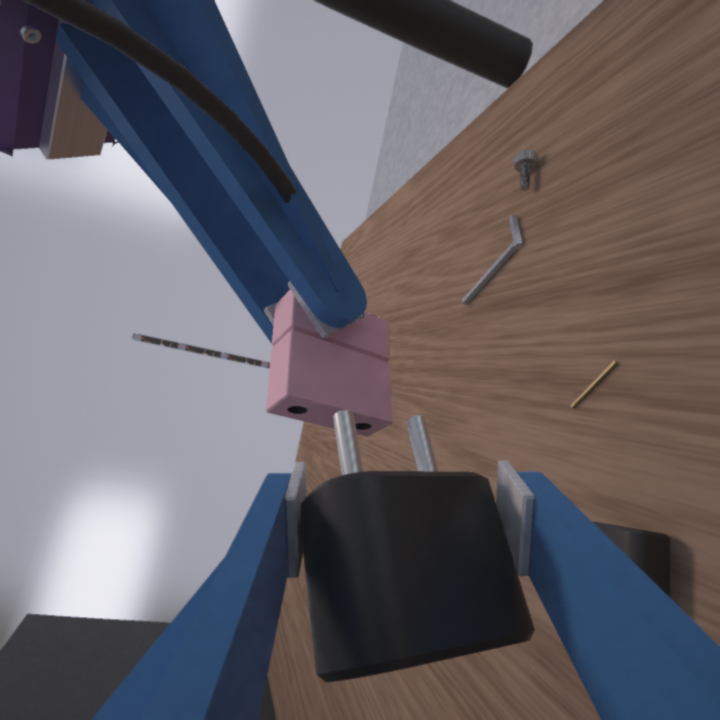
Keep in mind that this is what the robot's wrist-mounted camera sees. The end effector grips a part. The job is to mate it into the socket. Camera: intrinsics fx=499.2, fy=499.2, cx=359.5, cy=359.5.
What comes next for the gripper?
Tilt the part's back end 9.3° left, pivoting on its tip. Twist it 6.4° clockwise, as seen from its back end. Move the part 12 mm left and 13 mm away from the camera. Then slide it straight in.
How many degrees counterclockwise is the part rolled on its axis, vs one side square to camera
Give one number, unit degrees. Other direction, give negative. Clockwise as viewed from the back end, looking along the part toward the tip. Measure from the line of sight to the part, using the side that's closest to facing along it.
-35.0
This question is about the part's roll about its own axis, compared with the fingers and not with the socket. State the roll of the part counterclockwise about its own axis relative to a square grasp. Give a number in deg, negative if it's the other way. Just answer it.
-28.1
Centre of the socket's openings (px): x=331, y=418
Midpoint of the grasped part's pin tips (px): x=380, y=415
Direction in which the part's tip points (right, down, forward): [-0.17, -0.85, 0.50]
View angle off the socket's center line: 67.5°
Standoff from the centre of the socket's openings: 5 mm
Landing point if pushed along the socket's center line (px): x=379, y=396
